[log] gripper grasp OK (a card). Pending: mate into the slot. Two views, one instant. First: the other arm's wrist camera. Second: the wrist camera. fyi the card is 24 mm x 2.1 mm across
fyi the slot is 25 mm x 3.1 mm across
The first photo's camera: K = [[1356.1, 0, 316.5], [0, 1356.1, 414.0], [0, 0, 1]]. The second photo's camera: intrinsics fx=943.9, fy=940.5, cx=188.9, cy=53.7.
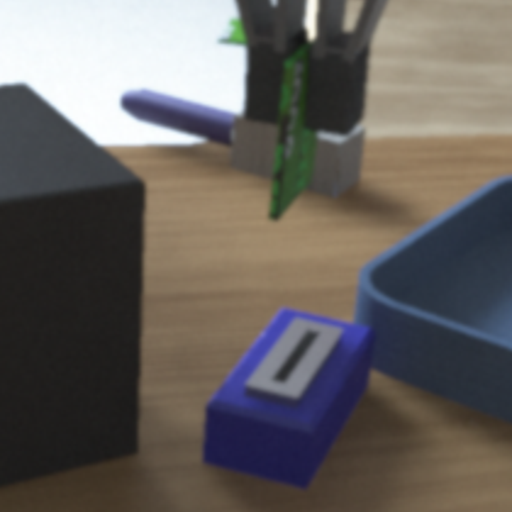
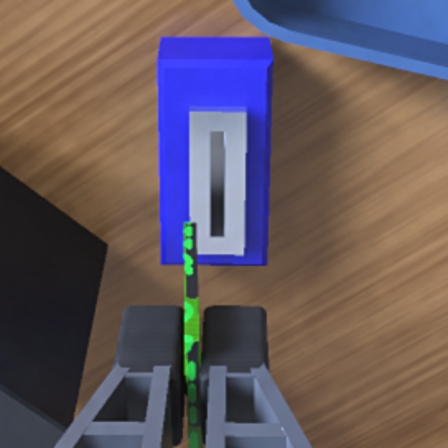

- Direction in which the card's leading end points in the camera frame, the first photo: [-0.12, 0.84, 0.53]
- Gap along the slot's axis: 35.4 mm
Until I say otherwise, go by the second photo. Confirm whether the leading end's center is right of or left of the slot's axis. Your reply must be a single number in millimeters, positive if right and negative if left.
-4.5
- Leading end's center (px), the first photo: [290, 199]
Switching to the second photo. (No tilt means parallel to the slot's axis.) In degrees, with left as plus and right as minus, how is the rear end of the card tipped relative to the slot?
-2°
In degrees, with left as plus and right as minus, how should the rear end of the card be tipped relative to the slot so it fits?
+2°
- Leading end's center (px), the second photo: [192, 282]
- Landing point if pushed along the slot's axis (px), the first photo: [277, 351]
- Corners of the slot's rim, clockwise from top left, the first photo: [307, 329], [320, 332], [284, 383], [270, 380]
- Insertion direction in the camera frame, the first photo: [-0.09, 0.85, 0.52]
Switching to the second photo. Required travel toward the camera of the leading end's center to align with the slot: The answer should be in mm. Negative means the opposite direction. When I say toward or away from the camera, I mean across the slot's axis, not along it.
0.1
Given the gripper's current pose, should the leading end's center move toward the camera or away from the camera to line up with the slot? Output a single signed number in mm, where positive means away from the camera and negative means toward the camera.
-0.1
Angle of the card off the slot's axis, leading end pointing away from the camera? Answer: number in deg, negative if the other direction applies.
0
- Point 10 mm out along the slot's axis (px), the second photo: [217, 209]
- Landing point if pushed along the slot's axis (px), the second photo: [196, 185]
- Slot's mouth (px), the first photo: [296, 355]
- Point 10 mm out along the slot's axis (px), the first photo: [300, 314]
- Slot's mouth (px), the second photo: [217, 185]
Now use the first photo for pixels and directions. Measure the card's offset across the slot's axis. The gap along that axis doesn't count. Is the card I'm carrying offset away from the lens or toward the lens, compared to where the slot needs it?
It's offset away from the lens.
